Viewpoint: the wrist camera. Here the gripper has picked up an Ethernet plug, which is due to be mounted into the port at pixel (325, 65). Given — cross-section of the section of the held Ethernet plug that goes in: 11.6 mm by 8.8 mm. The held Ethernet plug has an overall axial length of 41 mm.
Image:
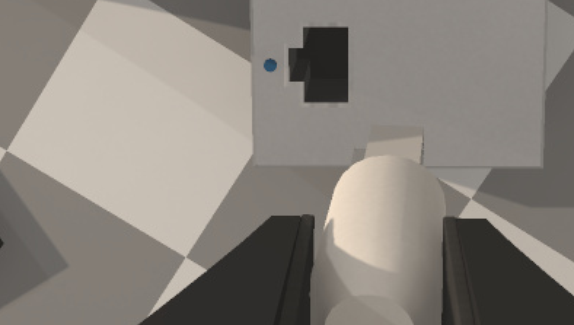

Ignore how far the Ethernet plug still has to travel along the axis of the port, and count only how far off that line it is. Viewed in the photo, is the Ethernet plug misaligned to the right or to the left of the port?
Right
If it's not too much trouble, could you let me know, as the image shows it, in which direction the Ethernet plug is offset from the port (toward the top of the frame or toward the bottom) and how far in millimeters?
Toward the bottom of the frame, 6.7 mm
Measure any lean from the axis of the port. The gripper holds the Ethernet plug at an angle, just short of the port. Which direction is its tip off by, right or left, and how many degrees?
Right, 4.3 degrees
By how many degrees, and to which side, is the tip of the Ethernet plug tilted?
4.3° to the right
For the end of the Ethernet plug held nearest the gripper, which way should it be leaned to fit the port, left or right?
right
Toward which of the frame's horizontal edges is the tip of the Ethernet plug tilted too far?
Toward the top edge
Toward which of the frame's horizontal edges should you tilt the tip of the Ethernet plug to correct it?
Toward the bottom edge
